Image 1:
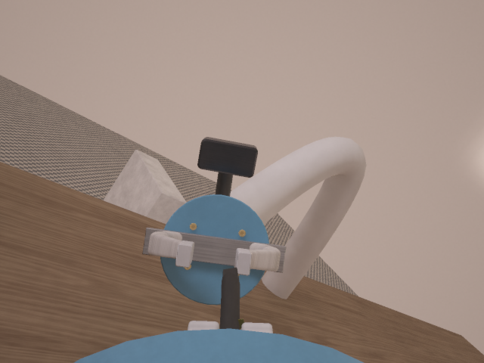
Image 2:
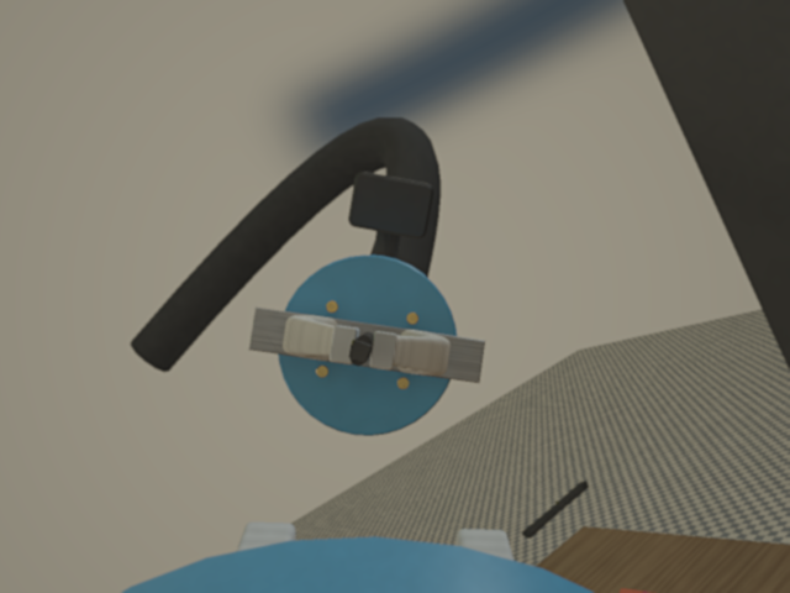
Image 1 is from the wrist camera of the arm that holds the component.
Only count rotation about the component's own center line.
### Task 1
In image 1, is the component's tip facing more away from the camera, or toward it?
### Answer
away

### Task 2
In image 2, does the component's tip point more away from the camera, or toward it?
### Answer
toward

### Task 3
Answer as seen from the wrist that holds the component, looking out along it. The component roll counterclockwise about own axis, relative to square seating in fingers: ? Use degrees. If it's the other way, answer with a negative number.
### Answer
12

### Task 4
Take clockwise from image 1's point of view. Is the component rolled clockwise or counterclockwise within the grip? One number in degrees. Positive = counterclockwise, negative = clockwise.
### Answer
12
